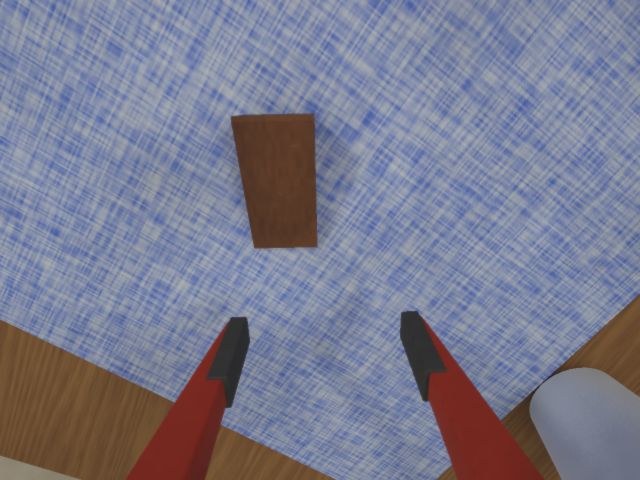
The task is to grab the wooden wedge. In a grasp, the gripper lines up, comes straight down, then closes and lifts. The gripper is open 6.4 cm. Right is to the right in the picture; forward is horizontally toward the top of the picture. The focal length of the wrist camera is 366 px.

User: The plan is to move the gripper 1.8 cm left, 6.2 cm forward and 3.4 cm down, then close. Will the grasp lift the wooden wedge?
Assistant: Yes
